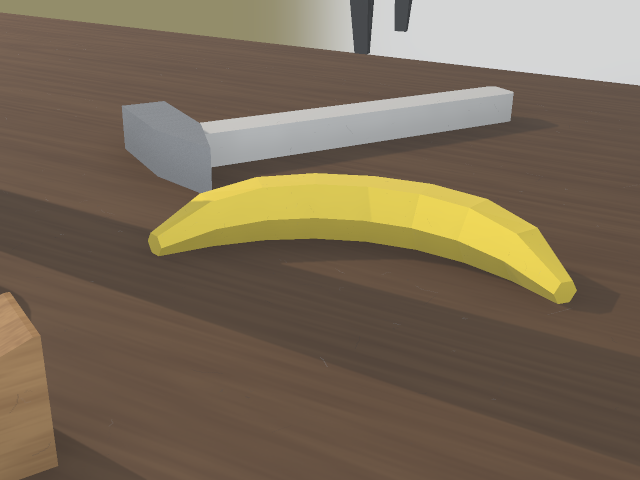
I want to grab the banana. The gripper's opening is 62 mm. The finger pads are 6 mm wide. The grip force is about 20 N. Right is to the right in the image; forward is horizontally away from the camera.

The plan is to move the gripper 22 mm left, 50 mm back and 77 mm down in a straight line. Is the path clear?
No
